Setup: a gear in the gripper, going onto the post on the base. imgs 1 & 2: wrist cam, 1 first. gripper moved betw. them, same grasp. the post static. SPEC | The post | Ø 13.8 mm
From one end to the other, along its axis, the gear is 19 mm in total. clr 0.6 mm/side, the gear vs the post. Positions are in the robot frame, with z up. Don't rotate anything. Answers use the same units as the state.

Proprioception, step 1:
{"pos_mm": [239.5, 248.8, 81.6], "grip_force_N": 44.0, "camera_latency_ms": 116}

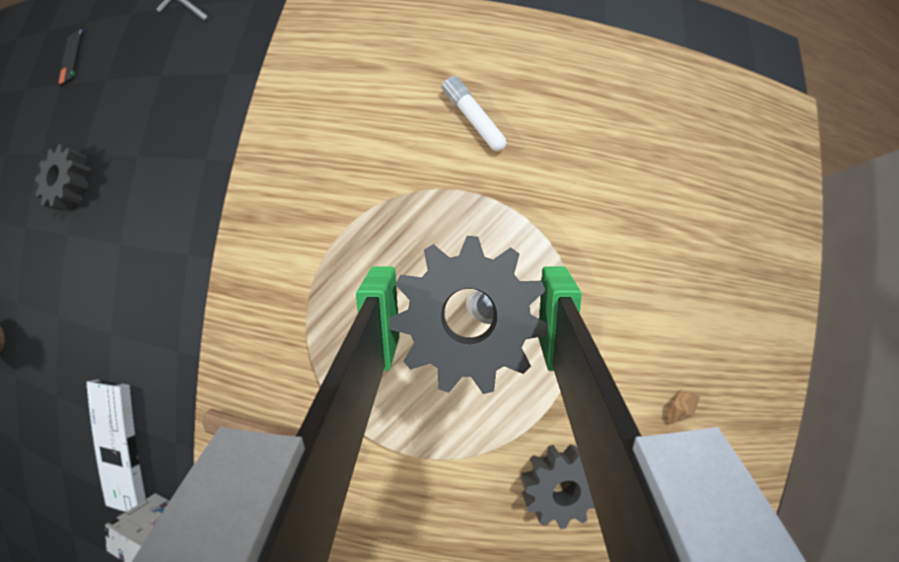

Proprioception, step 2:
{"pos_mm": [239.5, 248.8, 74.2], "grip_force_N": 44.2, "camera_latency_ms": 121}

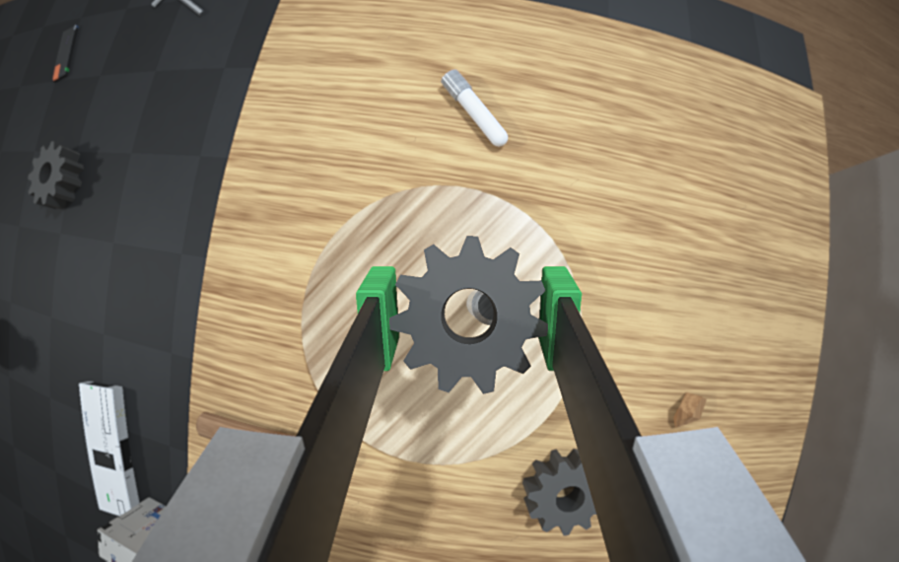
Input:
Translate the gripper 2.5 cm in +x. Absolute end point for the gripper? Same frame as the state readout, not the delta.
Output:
[264.5, 248.8, 74.2]
